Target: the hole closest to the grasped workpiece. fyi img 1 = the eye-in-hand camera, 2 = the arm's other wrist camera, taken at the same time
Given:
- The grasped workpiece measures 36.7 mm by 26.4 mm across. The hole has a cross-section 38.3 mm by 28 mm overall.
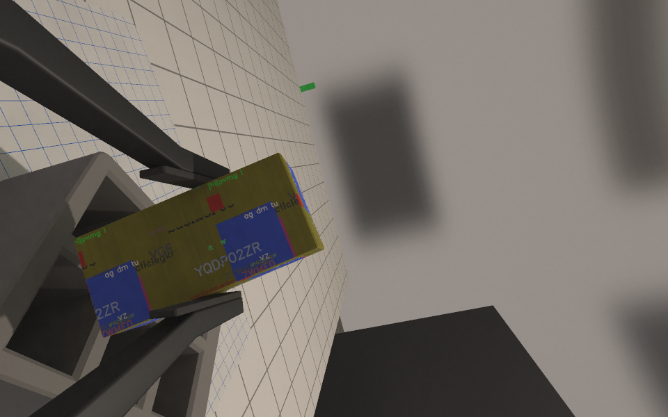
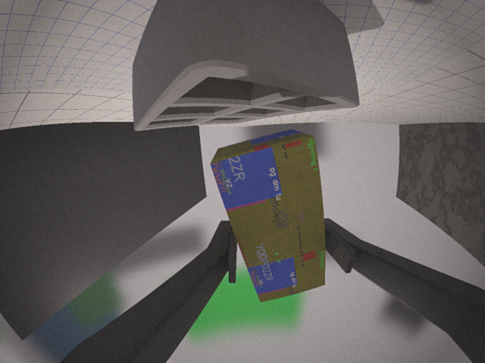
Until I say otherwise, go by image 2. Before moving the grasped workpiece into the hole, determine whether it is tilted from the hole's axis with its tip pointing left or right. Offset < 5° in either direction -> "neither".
Left

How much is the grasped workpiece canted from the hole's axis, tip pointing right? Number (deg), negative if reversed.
-10

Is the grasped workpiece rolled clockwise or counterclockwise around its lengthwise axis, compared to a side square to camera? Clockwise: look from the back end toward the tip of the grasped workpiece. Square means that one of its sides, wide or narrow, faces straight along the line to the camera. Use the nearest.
Clockwise

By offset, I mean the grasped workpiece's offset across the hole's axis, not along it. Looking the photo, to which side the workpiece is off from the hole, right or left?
Right

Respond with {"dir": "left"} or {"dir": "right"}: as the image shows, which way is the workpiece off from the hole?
{"dir": "right"}

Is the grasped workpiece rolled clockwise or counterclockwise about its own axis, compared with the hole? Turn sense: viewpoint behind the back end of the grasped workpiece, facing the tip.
Counterclockwise

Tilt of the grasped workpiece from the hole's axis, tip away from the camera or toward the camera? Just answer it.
Toward

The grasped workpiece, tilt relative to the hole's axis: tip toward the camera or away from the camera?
Toward
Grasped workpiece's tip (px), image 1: (111, 285)
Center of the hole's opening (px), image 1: (70, 312)
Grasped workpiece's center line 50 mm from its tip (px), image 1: (231, 234)
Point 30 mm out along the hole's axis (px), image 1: (137, 297)
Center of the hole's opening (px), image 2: (237, 95)
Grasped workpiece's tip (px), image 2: (258, 141)
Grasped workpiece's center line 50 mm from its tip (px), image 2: (281, 240)
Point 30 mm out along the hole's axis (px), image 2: (243, 169)
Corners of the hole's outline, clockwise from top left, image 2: (178, 102), (211, 79), (295, 93), (251, 104)
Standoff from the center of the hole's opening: 19.4 mm
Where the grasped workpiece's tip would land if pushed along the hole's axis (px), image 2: (254, 94)
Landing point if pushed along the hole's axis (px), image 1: (68, 294)

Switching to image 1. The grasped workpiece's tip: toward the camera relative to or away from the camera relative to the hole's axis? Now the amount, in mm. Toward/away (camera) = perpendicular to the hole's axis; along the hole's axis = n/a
Away, 0.6 mm

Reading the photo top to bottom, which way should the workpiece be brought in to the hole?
Toward the bottom

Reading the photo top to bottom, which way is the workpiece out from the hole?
Toward the top

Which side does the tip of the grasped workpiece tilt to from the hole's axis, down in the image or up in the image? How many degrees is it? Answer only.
Down, 10°

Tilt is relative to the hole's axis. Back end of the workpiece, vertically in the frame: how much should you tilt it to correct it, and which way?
10°, down
